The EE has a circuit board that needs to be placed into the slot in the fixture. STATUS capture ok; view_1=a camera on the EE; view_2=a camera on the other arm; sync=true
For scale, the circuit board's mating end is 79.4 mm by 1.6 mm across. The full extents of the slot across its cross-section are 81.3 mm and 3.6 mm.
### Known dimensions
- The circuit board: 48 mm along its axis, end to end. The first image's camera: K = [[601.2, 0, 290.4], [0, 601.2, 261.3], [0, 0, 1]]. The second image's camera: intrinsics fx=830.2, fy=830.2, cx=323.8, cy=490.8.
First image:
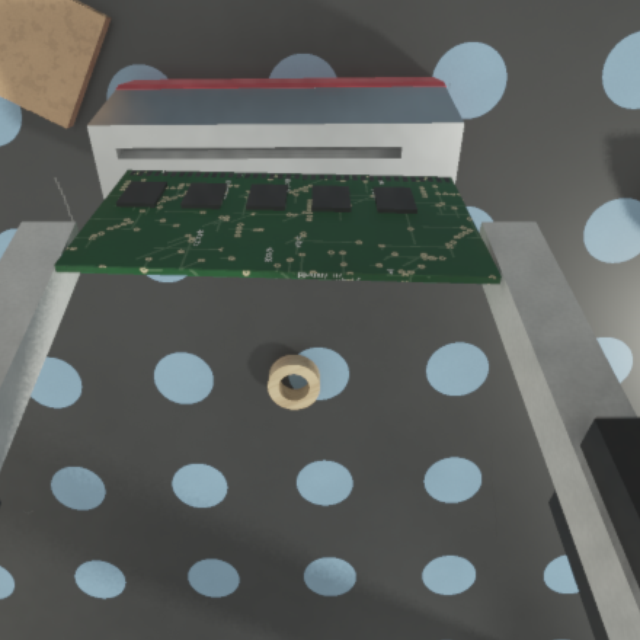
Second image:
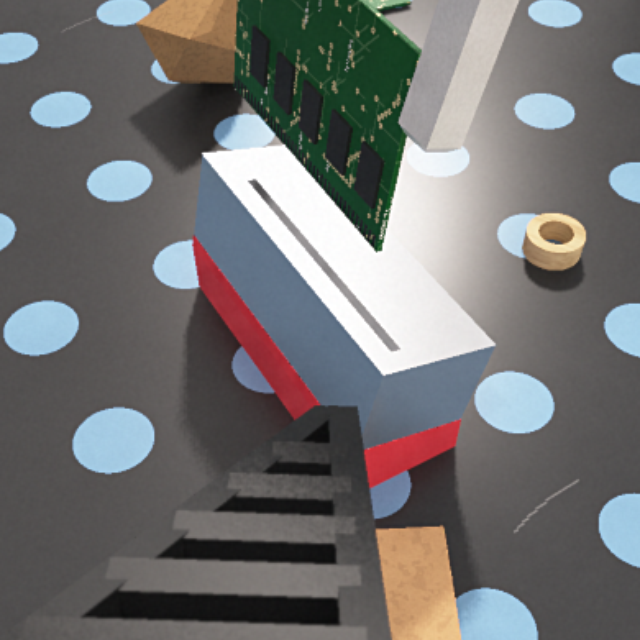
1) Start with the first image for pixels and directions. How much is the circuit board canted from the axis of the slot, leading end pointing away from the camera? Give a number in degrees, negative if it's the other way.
6
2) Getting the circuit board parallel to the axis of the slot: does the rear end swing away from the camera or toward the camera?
Away
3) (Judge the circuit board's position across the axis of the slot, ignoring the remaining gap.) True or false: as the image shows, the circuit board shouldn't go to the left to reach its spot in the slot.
False
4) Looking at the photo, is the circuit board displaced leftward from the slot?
No
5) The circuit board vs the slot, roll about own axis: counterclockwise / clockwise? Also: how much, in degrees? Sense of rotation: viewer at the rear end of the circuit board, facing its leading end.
Clockwise, 1°
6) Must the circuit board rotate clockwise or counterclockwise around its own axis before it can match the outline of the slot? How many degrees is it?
Counterclockwise, 1°
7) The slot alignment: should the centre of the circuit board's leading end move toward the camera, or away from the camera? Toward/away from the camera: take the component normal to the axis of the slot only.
Away
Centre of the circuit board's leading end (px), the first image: (287, 175)
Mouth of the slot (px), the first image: (257, 153)
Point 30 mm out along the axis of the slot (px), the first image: (247, 206)
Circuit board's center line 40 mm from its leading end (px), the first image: (277, 254)
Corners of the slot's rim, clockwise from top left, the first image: (115, 148), (402, 146), (401, 158), (117, 159)
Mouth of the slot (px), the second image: (317, 258)
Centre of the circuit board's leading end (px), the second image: (301, 162)
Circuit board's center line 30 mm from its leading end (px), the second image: (314, 46)
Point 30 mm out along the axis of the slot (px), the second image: (341, 159)
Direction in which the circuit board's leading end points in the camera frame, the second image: [-0.13, 0.59, 0.79]
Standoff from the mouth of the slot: 24.1 mm
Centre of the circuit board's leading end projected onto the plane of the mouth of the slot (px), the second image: (285, 240)
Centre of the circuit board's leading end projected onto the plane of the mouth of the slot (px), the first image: (291, 135)
